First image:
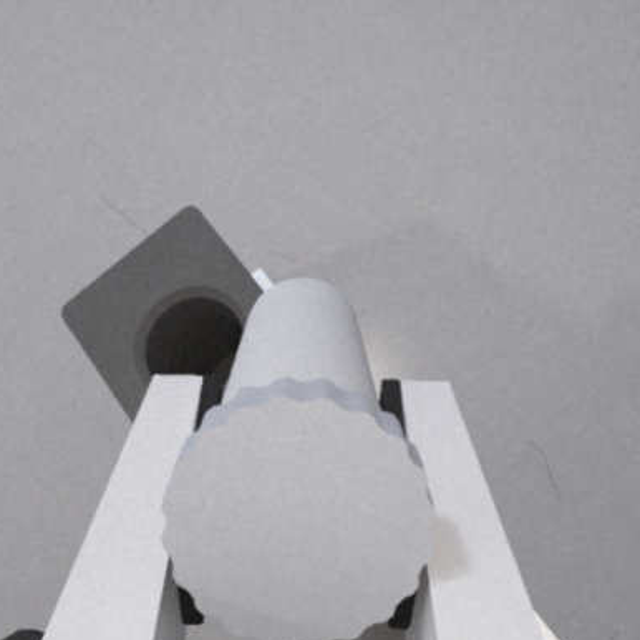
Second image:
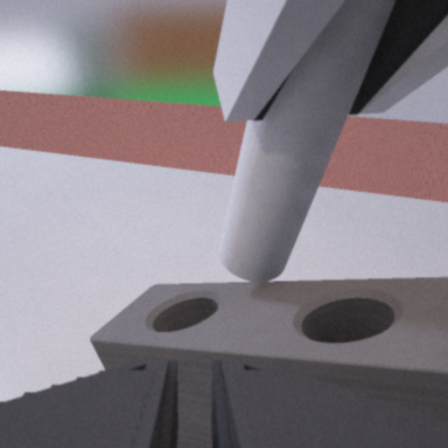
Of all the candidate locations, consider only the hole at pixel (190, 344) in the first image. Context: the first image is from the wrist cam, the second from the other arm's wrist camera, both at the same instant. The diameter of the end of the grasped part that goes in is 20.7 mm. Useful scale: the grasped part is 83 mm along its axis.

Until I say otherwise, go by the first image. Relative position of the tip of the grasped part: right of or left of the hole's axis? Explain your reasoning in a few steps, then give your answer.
Leading end at (302, 332), hole at (190, 344)
Gap along the axis ≈ 7.0 mm
Pushed straight in, it lands at (311, 344)
Its miss has a component of 121.5 px right
Scale that way ≈ 4.9 px/mm
Offset = 121.5 / 4.9 = 24.8 mm
Answer: right
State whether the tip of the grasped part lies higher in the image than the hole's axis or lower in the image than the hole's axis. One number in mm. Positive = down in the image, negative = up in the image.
+2.0
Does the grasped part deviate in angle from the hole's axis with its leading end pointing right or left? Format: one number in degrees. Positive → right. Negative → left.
-12
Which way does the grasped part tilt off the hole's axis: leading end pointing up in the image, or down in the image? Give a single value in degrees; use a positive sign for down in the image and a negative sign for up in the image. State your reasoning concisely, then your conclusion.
Leading end at (302, 332)
50 mm back along its center line: (300, 417)
If it were straight, that would be at (207, 211)
The difference has a component of 190.1 px down in the image
At about 7.24 px/mm, that's 190.1 / 7.24 = 26.3 mm
Its back end leans asin(26.3 / 50) = 32° that way, so its leading end points up in the image
Answer: -32
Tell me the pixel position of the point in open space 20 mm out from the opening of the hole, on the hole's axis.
(149, 309)
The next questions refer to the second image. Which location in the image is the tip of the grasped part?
(251, 258)
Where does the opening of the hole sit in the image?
(183, 310)
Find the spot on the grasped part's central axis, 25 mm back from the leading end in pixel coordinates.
(274, 187)
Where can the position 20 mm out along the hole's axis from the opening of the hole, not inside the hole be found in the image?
(161, 248)
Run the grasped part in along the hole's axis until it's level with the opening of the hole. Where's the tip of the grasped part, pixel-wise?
(257, 279)
